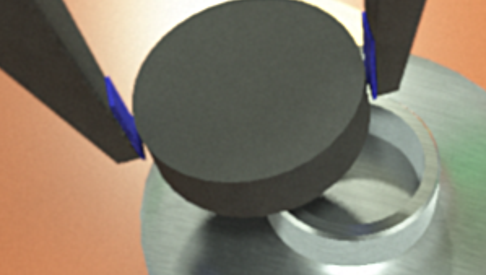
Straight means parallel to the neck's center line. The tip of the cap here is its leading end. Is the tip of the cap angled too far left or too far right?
Too far right
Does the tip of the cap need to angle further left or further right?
Further left
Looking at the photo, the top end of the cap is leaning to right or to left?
left
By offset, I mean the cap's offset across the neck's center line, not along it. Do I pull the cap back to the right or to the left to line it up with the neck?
right
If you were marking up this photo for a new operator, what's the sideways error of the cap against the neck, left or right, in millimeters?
Left, 16 mm
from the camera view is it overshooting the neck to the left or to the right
to the left
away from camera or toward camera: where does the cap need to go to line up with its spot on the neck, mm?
toward camera, 4 mm
